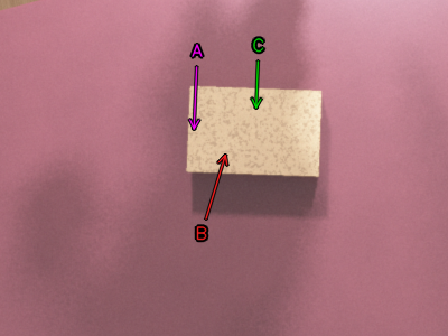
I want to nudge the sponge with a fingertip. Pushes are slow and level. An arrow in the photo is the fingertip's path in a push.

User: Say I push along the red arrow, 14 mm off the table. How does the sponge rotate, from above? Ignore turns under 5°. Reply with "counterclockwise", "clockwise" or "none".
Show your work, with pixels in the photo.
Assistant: The push goes from (205, 218) to (225, 155).
In the photo, it goes mostly up.
The center of mass is at (255, 132).
The push's line passes left of the center of mass.
Pushing up, left of the center of mass, turns it clockwise.
Answer: clockwise
